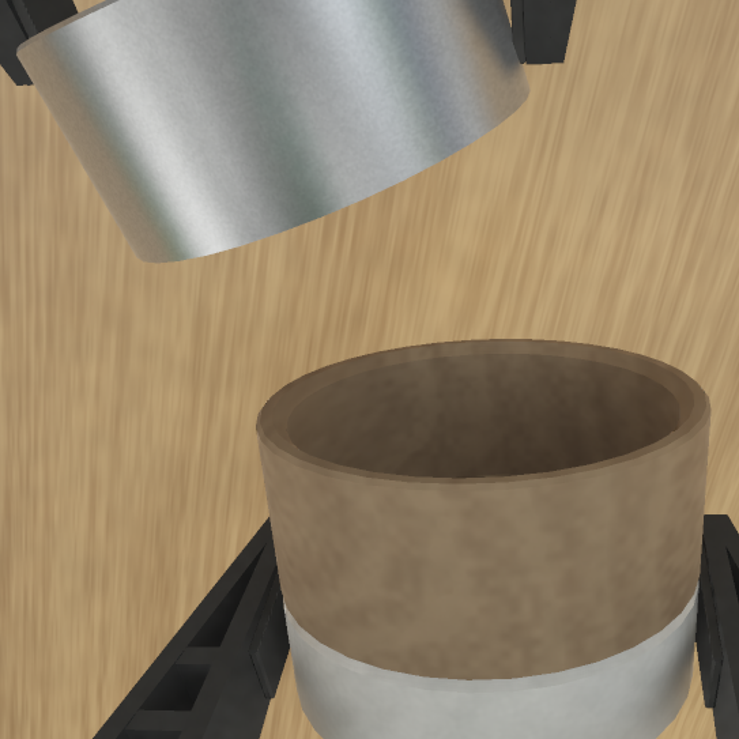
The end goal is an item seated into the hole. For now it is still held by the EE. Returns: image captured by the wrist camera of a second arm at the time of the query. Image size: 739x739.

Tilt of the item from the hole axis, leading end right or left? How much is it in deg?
Right, 18.4 degrees
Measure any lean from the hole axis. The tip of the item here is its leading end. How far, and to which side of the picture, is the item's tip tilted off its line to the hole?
18.4° to the right
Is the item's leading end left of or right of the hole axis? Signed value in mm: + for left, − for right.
12
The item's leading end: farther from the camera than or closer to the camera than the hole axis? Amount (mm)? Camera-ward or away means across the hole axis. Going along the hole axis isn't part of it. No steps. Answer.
Farther, 2 mm
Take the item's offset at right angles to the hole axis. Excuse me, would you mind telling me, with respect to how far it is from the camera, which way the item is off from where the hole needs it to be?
Too far from the camera
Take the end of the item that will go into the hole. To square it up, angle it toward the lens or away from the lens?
Toward the lens
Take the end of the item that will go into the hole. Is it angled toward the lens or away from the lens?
Away from the lens
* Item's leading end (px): [331, 164]
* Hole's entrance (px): [483, 395]
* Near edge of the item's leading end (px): [327, 214]
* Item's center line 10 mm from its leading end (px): [275, 37]
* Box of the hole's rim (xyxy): [286, 344, 681, 471]
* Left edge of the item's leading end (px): [142, 240]
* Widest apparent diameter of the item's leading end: 426 px
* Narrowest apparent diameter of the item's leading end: 74 px
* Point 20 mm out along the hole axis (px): [473, 163]
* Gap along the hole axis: 20 mm
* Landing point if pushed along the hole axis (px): [355, 397]
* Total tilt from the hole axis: 19.8 degrees
